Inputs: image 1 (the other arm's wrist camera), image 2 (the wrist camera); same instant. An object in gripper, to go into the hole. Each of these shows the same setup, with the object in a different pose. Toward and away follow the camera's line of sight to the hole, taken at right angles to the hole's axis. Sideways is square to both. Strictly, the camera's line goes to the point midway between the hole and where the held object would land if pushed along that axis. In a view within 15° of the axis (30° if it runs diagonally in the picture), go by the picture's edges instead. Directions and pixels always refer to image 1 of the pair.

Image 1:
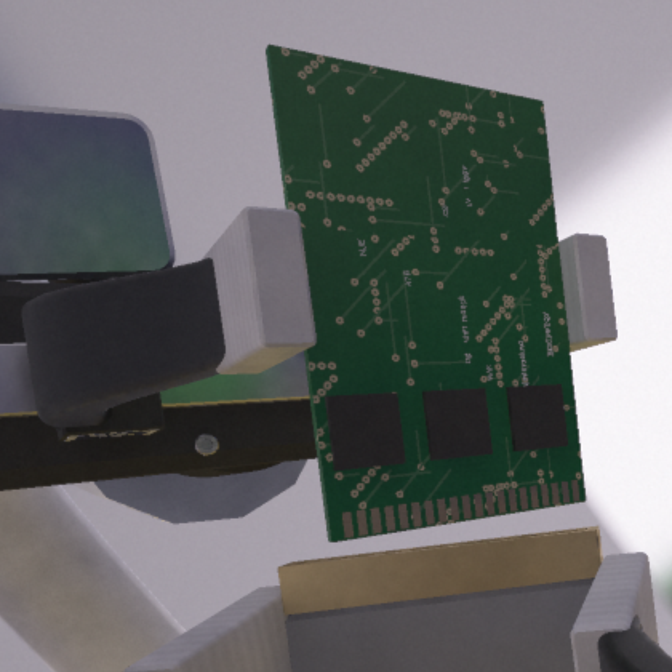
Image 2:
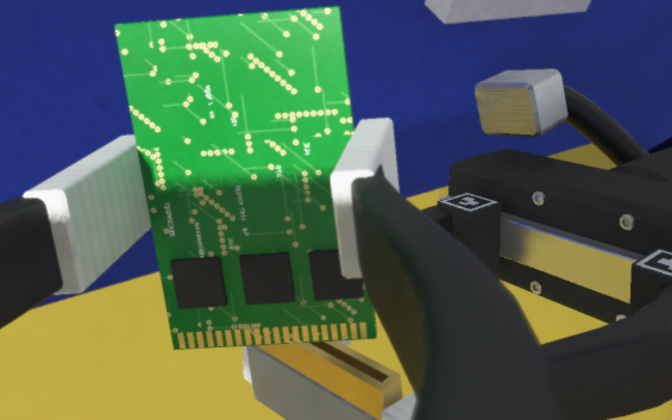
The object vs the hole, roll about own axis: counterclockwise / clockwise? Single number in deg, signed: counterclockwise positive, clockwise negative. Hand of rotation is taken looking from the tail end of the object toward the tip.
37

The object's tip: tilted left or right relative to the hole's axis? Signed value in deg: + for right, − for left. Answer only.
-1

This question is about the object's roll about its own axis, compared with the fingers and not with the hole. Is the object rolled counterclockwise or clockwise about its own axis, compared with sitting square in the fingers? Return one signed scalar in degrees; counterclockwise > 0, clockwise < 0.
0

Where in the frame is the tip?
(470, 520)

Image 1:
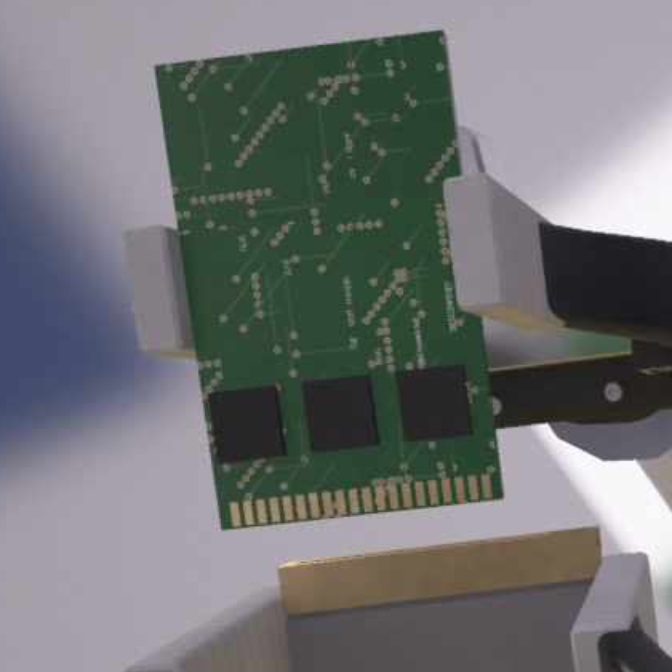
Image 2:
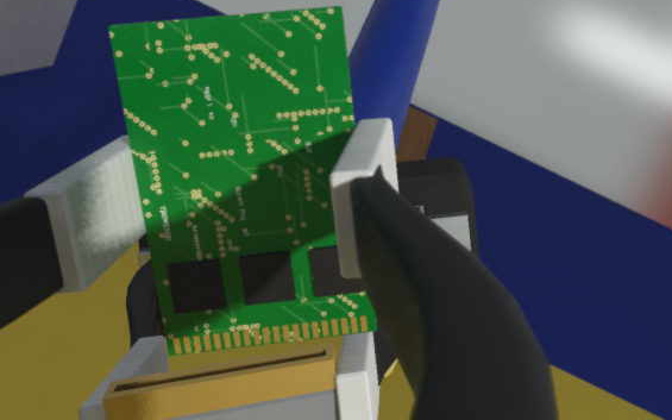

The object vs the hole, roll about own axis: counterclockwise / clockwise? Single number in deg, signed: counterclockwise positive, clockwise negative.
-5

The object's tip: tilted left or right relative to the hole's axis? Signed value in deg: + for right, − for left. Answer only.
0

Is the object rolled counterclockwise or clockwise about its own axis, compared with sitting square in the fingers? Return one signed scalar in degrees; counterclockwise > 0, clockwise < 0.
6

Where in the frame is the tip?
(363, 514)

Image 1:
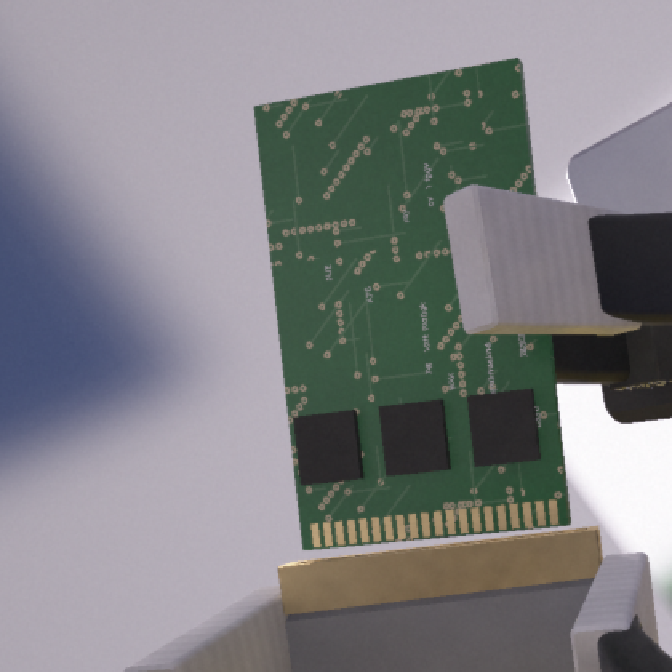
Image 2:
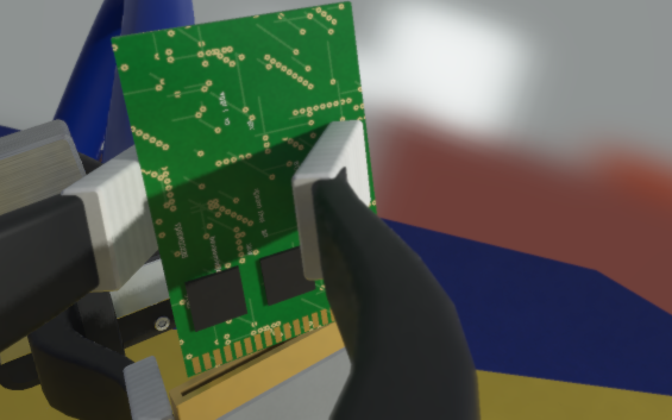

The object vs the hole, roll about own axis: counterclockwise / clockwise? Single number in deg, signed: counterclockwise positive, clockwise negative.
-12

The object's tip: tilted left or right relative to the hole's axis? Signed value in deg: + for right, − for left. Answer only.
-1

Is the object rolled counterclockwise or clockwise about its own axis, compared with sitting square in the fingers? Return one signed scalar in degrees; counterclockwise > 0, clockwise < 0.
28

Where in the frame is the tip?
(434, 538)

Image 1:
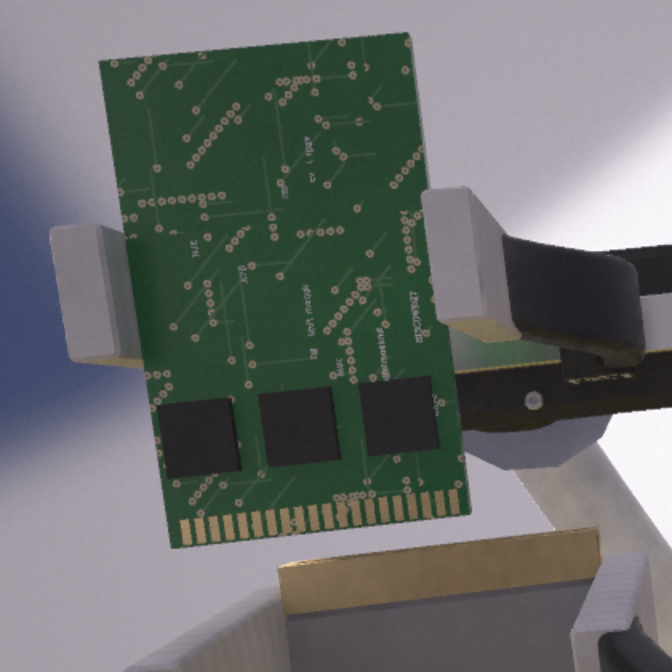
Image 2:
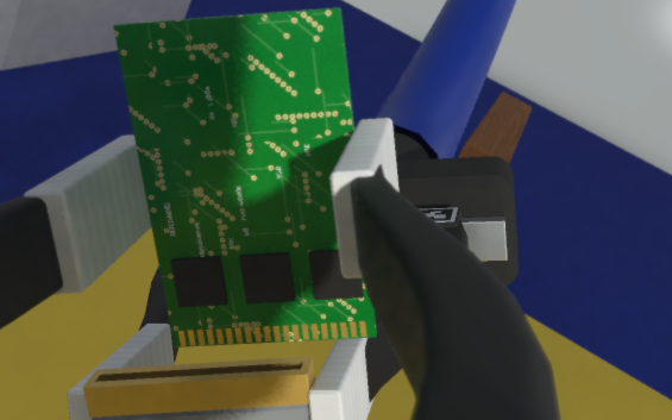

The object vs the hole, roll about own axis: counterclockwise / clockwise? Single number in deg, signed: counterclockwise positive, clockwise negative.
-1

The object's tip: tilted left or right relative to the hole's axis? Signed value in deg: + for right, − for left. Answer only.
0

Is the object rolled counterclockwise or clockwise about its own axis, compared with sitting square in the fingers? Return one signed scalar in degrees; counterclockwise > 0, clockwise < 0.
0

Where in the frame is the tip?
(323, 531)

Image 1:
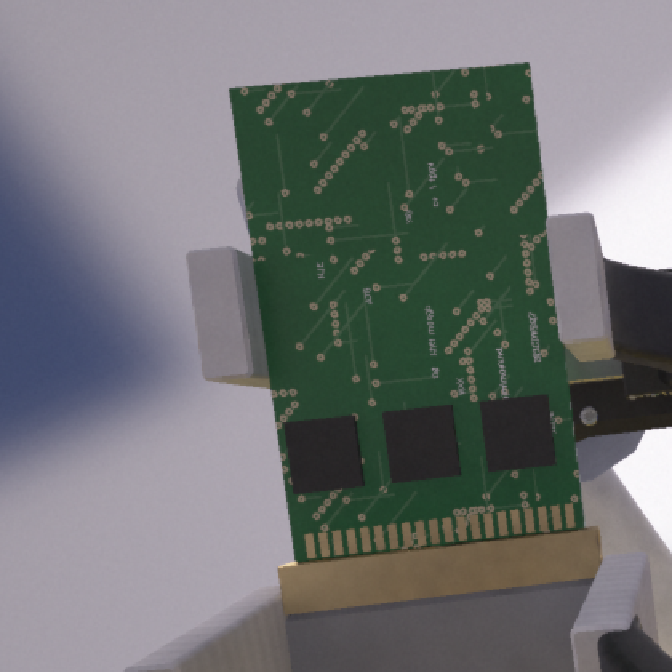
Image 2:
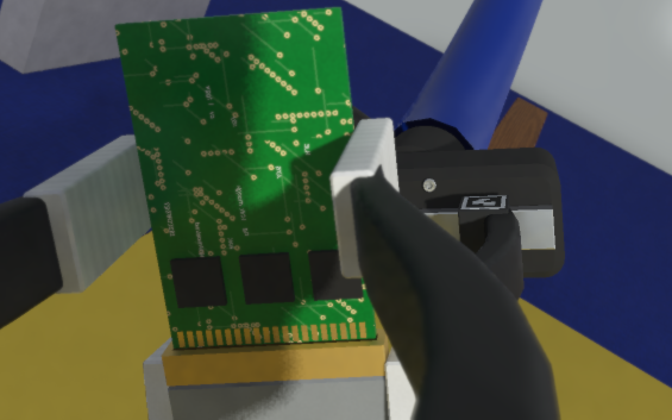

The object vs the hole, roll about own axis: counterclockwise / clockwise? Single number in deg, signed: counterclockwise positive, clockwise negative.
0

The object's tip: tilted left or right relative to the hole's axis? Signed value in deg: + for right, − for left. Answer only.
0

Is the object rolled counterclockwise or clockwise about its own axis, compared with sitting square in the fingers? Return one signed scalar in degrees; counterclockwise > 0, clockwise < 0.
0

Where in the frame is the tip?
(442, 544)

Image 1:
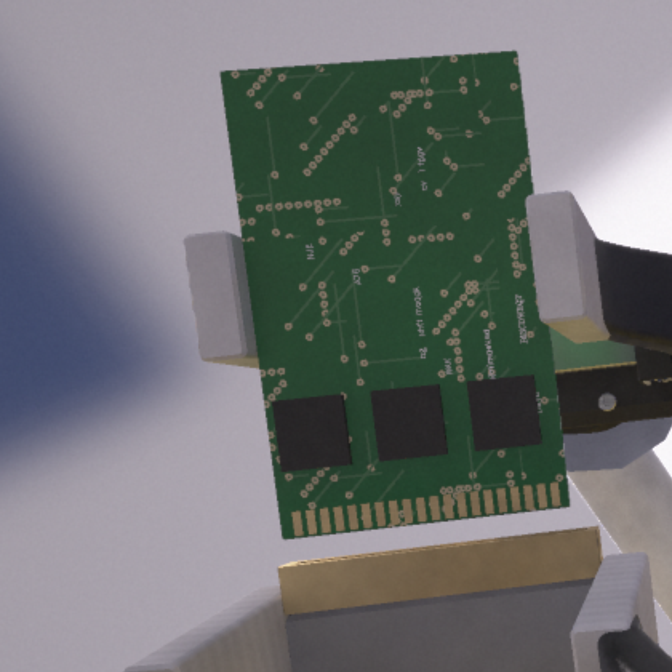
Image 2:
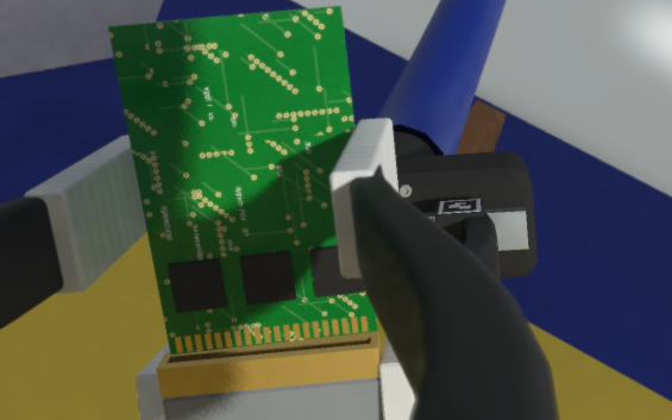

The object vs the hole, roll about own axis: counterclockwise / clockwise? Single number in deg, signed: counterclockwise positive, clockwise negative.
1

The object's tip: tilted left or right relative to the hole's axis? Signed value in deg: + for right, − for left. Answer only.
0

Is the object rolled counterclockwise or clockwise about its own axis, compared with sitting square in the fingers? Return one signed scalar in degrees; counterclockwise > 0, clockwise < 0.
6

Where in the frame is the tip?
(429, 523)
